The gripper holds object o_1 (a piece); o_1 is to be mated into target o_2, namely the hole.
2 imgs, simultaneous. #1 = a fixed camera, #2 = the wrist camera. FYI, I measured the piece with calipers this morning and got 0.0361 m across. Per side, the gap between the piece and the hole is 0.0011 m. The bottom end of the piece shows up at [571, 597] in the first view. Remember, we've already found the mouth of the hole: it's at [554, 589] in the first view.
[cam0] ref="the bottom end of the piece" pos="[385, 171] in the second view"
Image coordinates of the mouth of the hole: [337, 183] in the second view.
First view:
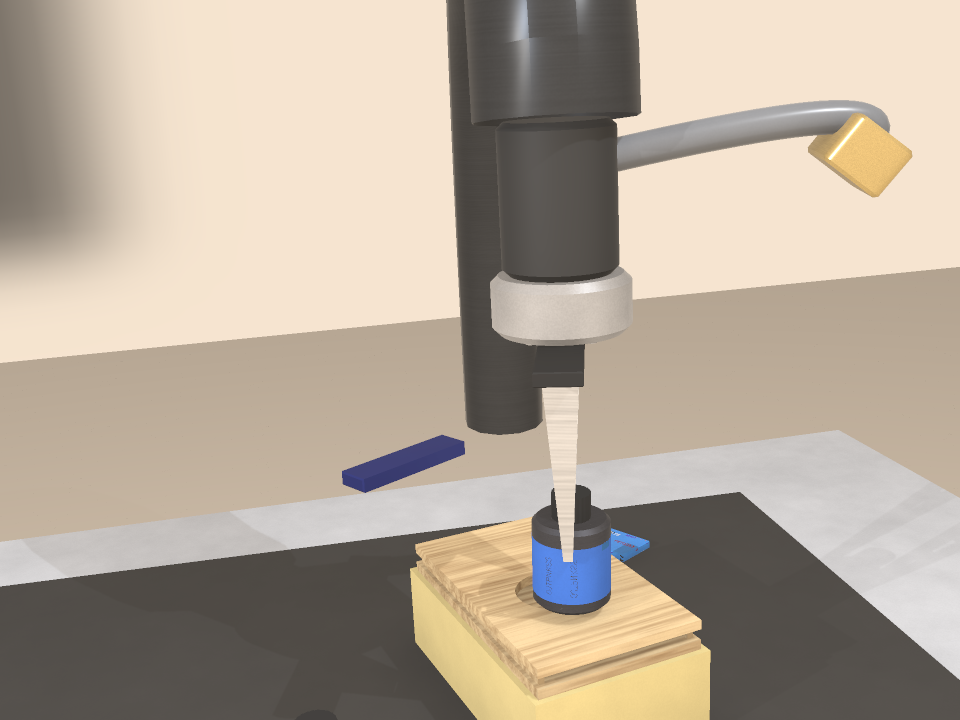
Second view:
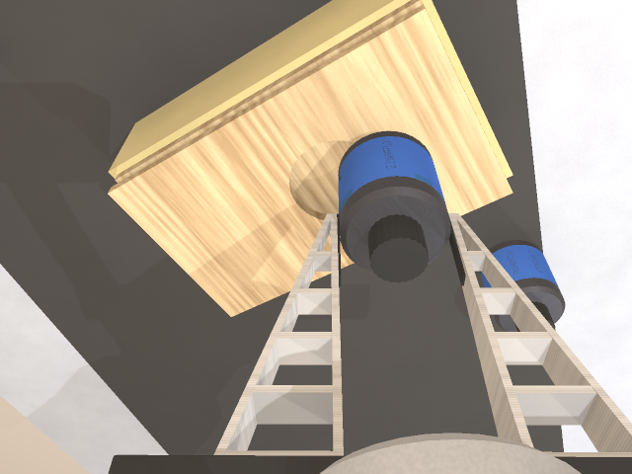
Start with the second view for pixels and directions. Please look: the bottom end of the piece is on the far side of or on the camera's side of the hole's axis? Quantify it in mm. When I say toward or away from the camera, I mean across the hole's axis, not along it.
6.7 mm to the camera's side
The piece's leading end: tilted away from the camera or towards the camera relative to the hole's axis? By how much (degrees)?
1 degree away
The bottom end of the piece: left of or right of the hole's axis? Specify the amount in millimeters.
19.0 mm right
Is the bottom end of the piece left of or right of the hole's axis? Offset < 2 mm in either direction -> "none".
right
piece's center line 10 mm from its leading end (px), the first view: [571, 578]
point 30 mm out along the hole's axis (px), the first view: [552, 532]
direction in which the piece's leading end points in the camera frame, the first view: [0.03, 0.96, 0.26]
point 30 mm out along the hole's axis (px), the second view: [338, 229]
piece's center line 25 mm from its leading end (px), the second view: [391, 208]
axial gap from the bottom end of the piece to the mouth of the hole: 5.3 mm
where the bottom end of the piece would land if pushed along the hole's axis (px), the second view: [384, 164]
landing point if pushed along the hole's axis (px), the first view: [572, 608]
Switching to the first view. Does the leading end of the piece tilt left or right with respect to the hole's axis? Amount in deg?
1 degree left
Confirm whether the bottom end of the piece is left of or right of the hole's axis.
right
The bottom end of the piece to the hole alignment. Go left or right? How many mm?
8.0 mm left
